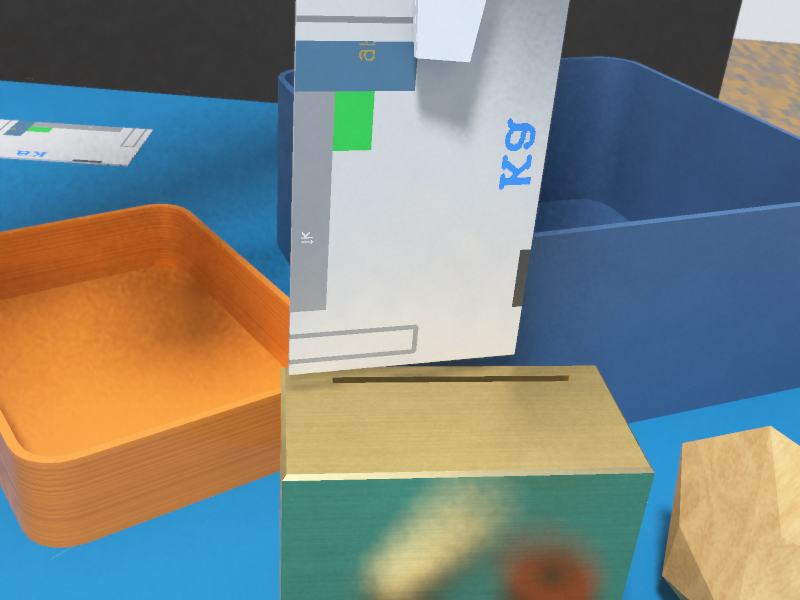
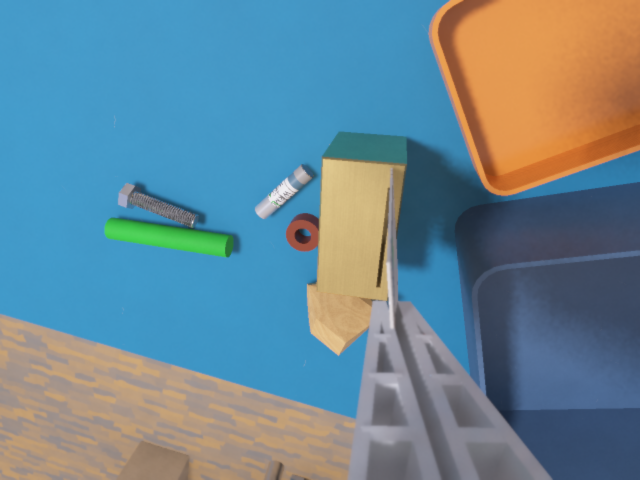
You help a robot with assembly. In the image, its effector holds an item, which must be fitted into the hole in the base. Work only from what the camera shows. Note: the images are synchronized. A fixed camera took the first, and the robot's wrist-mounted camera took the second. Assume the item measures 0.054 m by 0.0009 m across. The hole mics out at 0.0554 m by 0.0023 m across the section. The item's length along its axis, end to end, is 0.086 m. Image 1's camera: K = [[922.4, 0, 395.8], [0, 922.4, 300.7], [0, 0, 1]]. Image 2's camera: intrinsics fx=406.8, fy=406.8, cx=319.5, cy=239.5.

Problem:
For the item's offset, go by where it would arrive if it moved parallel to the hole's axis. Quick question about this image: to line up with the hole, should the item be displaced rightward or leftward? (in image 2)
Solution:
It should be displaced leftward.
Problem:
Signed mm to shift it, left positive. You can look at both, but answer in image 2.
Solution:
4.4 mm
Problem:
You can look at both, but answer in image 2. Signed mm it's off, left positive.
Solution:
-4.4 mm
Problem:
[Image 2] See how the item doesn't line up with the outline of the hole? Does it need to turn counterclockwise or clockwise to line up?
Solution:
clockwise
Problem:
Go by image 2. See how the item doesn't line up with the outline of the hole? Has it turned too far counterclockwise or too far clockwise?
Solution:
counterclockwise
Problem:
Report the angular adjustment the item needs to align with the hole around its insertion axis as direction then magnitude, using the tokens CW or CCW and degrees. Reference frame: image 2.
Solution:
CW 9
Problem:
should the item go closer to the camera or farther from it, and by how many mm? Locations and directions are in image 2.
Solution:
farther from the camera, 10.7 mm
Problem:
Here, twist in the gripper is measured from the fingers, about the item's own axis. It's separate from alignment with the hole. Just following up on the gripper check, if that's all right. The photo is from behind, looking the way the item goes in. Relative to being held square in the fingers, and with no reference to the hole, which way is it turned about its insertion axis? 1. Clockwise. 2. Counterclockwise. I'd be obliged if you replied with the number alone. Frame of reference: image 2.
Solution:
2
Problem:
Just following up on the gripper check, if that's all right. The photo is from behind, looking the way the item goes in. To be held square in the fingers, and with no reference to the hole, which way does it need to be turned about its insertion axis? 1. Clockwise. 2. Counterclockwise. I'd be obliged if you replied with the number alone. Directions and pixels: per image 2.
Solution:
1
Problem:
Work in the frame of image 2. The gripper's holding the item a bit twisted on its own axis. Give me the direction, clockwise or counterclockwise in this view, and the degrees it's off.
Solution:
Counterclockwise, 9°
